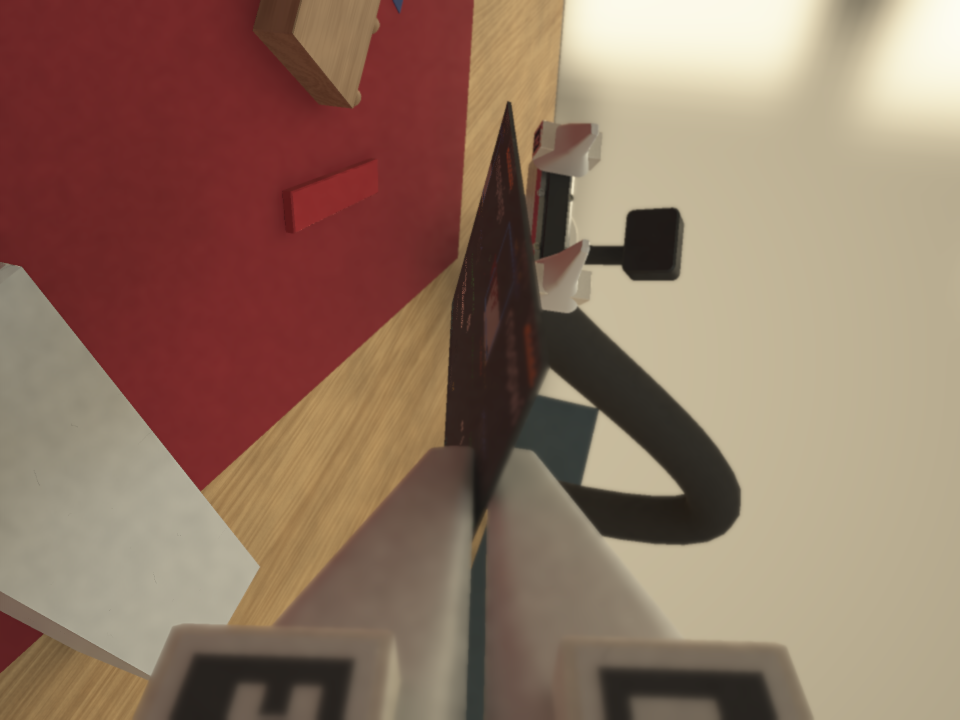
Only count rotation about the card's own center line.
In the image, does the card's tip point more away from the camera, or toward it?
Away

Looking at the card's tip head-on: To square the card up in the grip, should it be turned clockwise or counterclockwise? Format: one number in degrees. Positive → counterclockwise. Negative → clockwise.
-14
